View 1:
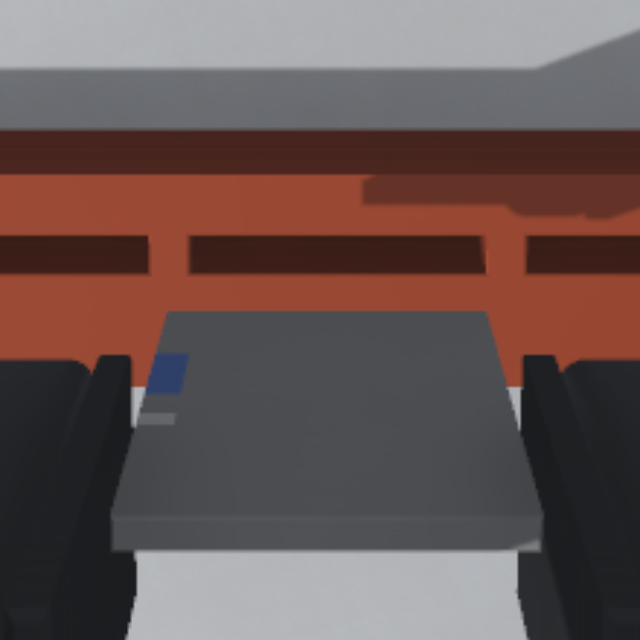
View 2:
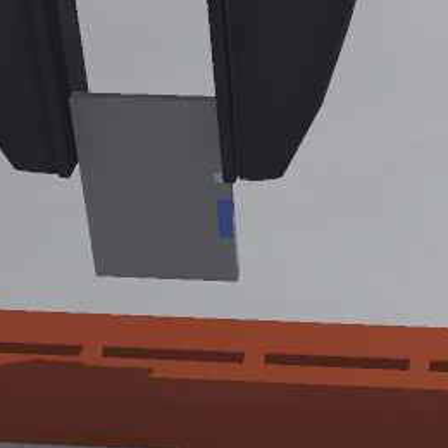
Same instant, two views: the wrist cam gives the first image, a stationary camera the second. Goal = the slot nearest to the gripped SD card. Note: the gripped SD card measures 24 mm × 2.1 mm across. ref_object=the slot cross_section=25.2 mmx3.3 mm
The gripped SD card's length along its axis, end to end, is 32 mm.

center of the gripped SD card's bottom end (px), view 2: [168, 276]
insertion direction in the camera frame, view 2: [0.01, 0.77, 0.64]
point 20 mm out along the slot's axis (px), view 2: [159, 253]

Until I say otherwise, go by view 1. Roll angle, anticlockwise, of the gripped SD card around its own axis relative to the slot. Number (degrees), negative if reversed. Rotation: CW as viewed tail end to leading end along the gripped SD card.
0
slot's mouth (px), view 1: [338, 254]
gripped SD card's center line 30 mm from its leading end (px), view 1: [326, 517]
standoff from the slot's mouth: 15.5 mm
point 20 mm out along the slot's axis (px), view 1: [340, 343]
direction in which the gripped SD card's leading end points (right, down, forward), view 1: [0.00, -0.17, 0.99]

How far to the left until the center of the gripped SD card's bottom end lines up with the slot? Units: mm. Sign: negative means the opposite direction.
-1.0

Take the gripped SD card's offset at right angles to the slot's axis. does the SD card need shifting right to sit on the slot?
yes
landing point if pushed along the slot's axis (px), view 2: [177, 353]
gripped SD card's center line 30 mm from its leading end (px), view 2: [148, 108]
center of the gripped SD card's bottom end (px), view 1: [326, 324]
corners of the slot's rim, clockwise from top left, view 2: [102, 345], [244, 351], [241, 362], [97, 356]

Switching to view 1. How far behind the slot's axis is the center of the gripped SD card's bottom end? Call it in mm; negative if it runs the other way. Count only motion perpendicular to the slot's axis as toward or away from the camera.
0.2
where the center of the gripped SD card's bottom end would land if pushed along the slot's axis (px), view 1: [326, 257]
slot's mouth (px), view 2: [171, 354]
